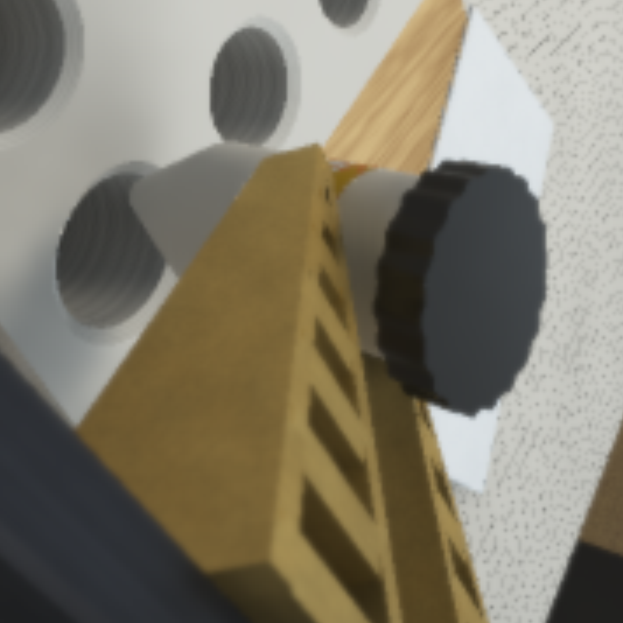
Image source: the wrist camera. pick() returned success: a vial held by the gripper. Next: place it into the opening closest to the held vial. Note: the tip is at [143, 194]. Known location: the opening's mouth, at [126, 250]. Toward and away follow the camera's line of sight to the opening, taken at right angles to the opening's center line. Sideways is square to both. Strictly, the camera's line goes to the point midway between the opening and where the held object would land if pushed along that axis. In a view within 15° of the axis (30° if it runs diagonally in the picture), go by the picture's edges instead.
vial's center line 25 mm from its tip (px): [250, 223]
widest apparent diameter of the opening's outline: 161 px
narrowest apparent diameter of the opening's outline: 108 px
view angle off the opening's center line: 45°
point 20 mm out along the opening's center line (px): [223, 273]
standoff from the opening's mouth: 0 mm
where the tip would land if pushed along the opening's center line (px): [140, 193]
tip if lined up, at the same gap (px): [128, 251]

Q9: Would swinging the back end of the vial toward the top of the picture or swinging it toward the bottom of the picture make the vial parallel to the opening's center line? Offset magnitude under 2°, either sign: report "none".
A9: up

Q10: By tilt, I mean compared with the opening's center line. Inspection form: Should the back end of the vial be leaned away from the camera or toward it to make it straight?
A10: The back end should be leaned 7° away from the camera.

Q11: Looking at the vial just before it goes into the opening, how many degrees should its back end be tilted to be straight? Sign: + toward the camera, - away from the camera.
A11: -7°

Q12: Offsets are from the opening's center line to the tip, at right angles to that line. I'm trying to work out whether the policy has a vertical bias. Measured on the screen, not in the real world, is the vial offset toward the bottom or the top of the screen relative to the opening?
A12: Top
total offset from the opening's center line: 9 mm
